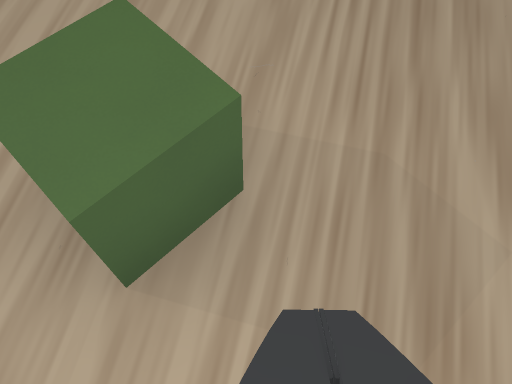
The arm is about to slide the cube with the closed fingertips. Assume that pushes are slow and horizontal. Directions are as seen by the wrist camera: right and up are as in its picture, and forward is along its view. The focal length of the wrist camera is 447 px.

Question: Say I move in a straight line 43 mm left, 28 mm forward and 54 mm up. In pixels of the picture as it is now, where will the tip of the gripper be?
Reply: [162, 124]

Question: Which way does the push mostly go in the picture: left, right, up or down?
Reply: up

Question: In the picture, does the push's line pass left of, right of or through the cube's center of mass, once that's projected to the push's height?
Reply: Right of it

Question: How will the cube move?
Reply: It slides, and turns counterclockwise by about 15° (seen from above).
